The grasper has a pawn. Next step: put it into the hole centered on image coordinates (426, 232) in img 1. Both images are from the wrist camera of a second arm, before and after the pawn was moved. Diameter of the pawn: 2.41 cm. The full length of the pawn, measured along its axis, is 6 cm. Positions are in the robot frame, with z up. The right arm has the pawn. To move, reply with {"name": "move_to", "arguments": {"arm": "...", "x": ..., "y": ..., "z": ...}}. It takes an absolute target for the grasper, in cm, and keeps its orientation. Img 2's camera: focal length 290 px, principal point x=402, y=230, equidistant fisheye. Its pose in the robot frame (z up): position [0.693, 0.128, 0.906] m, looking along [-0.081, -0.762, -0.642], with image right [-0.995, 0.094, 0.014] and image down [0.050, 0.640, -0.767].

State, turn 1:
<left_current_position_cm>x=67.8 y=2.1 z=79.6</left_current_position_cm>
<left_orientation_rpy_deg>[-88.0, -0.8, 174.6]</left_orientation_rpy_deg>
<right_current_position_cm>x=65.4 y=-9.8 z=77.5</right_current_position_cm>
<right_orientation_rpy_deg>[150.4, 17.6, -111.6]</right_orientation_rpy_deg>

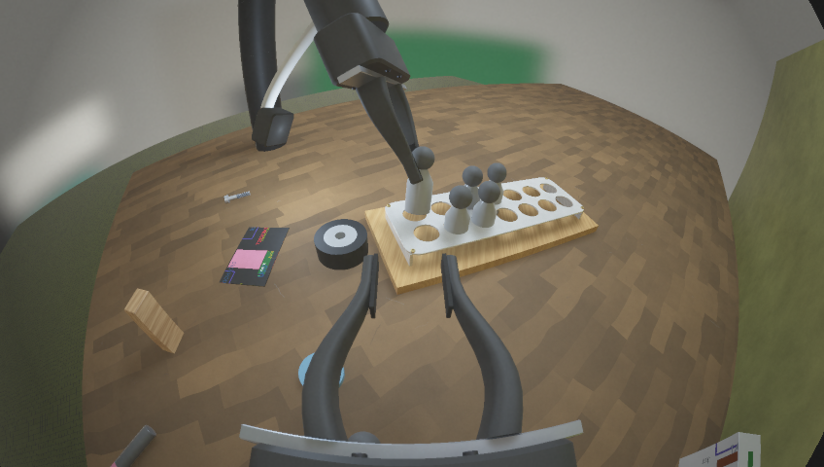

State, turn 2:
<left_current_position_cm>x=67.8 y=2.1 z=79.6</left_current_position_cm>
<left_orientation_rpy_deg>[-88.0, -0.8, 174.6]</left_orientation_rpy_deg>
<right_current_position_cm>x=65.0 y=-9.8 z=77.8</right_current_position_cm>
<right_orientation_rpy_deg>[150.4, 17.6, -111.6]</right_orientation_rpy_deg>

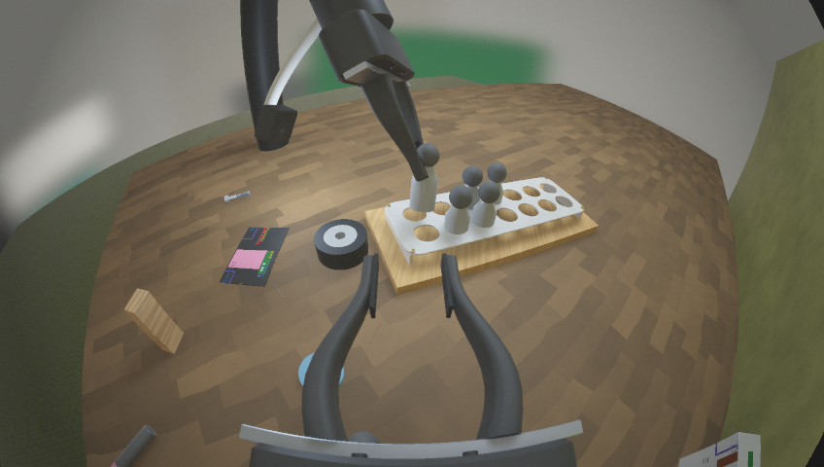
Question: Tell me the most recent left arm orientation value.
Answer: [-88.0, -0.8, 174.6]

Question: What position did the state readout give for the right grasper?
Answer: x=65.0 y=-9.8 z=77.8

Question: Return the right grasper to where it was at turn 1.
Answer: {"name": "move_to", "arguments": {"arm": "right", "x": 65.4, "y": -9.8, "z": 77.5}}
